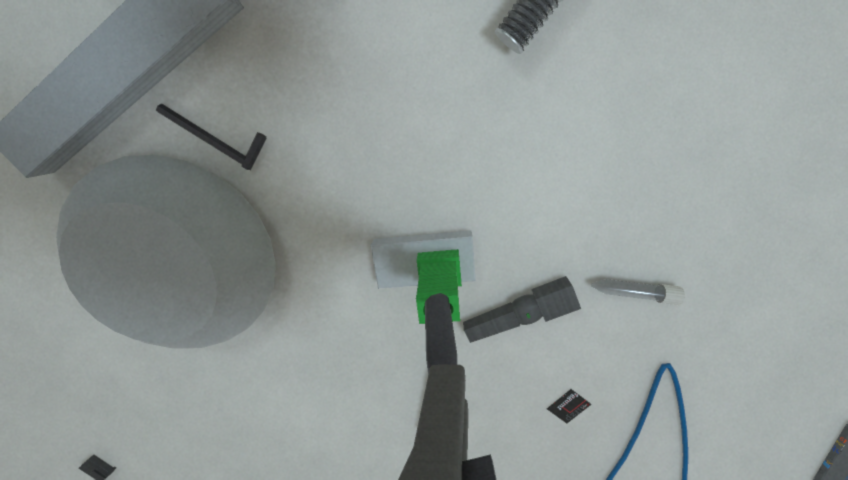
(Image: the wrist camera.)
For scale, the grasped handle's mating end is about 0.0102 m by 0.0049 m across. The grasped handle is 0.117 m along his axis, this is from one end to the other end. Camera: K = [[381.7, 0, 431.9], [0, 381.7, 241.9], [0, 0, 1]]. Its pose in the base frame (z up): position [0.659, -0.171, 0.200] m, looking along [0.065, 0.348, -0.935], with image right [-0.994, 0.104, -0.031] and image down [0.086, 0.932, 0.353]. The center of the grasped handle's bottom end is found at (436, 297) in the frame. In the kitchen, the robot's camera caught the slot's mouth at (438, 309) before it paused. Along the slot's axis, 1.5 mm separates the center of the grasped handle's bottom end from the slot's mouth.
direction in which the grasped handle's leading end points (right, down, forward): [-0.03, -0.34, 0.94]
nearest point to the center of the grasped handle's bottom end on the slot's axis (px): (438, 311)
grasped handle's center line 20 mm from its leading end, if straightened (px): (435, 323)
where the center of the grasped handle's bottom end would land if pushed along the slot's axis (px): (436, 295)

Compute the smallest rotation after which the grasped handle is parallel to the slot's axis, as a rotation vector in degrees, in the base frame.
[0, 4, 0]

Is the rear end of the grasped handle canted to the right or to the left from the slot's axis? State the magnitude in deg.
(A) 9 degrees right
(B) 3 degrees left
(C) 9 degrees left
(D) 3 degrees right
D

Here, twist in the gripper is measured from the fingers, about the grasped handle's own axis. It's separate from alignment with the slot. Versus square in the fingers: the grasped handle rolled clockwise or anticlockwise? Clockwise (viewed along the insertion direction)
anticlockwise

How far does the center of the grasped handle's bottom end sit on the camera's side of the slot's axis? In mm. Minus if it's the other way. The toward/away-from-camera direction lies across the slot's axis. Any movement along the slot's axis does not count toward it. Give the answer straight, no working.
7

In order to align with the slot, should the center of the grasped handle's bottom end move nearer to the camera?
no

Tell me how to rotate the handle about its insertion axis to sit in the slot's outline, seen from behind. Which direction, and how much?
Clockwise, 10 degrees

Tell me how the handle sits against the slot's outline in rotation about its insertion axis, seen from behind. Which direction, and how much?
Counterclockwise, 10 degrees

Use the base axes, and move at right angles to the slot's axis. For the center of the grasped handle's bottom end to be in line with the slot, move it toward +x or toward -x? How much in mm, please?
0 mm
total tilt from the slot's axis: 4 degrees
